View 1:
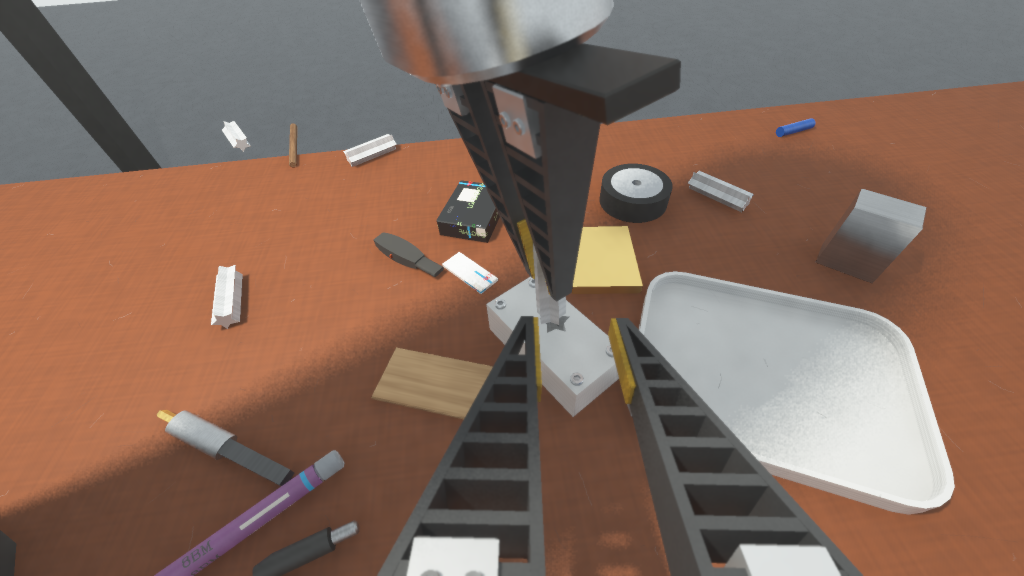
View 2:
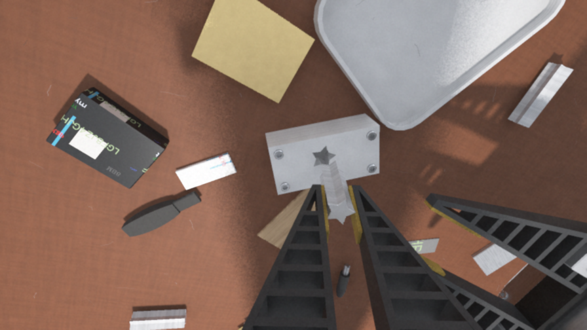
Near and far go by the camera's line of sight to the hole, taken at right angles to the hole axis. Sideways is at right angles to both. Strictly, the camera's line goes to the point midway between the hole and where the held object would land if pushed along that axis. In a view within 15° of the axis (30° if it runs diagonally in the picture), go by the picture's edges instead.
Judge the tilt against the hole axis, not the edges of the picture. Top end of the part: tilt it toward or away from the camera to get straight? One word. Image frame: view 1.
toward
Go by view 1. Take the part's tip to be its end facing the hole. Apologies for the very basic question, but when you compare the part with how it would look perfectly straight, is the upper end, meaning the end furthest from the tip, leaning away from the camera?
Yes
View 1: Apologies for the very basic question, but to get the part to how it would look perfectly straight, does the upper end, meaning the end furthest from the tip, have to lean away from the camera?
No
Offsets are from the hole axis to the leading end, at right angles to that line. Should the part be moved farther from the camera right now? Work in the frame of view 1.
Yes
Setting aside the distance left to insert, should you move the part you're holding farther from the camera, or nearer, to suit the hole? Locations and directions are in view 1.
Farther
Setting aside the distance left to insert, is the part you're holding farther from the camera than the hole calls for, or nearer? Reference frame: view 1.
Nearer
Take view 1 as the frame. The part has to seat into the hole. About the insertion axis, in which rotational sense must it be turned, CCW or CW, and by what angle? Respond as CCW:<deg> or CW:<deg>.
CCW:11
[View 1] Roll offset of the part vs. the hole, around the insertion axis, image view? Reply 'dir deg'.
cw 11
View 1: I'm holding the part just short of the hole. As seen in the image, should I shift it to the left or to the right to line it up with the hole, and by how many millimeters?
To the right, 2.1 mm
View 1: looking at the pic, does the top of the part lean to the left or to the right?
left
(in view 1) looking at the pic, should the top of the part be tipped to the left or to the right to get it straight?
right
